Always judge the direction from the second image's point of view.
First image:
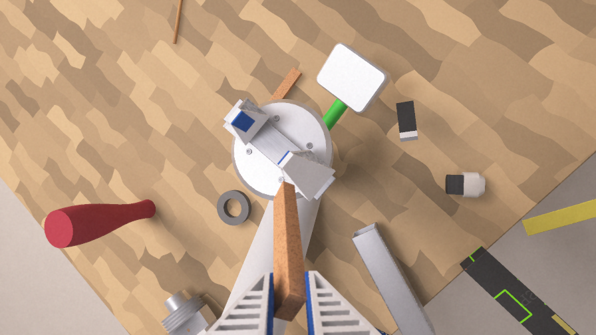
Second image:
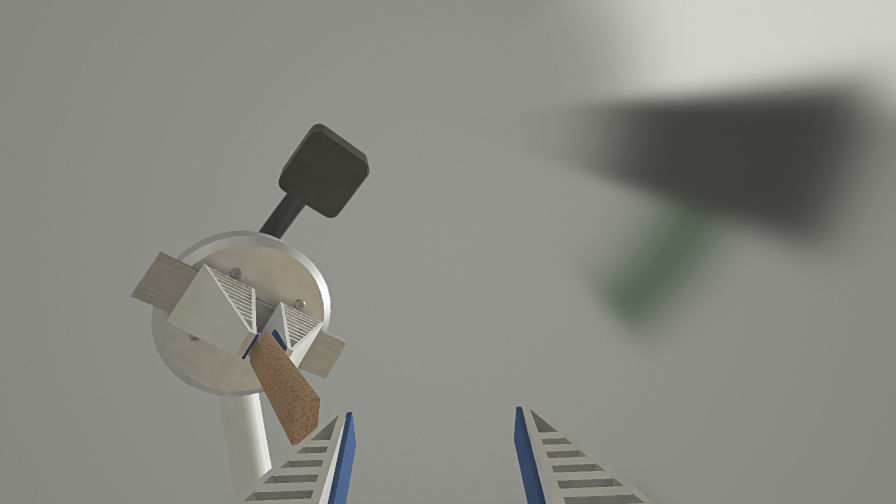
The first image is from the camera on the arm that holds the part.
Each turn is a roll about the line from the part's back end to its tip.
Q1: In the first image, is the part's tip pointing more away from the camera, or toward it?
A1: away
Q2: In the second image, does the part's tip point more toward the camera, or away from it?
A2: toward
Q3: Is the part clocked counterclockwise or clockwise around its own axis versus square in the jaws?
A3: counterclockwise
